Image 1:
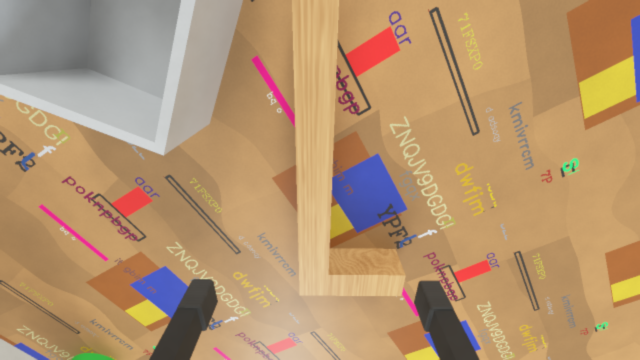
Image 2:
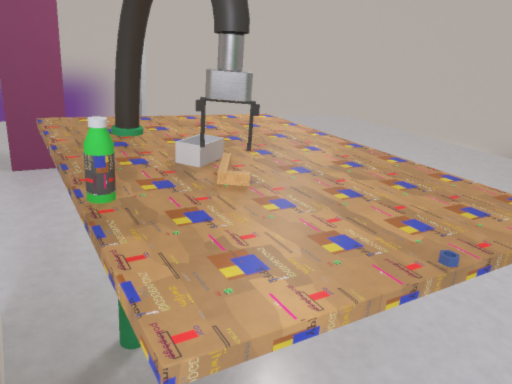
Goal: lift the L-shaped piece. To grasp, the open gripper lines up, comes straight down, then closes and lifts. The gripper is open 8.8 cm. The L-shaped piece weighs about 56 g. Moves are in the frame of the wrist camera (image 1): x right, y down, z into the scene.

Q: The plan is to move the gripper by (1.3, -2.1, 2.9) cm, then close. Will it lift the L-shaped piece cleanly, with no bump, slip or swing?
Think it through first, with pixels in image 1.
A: Open fingertips: (259, 231) and (420, 232)
Their height above the table: 2.9 cm
Way in: clear.
Between the pads: nothing. They close 0.4 cm short of it.
Answer: No

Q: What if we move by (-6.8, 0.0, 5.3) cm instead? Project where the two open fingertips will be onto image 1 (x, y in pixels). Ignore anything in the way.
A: (141, 256) and (279, 257)

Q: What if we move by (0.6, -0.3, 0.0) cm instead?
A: (230, 285) and (429, 286)

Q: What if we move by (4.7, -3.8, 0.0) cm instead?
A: (322, 203) and (521, 205)

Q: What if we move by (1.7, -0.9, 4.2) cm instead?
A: (272, 246) and (419, 247)

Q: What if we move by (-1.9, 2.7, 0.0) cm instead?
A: (172, 353) and (372, 353)

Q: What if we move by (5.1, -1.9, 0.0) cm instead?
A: (332, 247) and (531, 249)

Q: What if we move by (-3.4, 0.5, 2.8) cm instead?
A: (174, 278) and (335, 279)
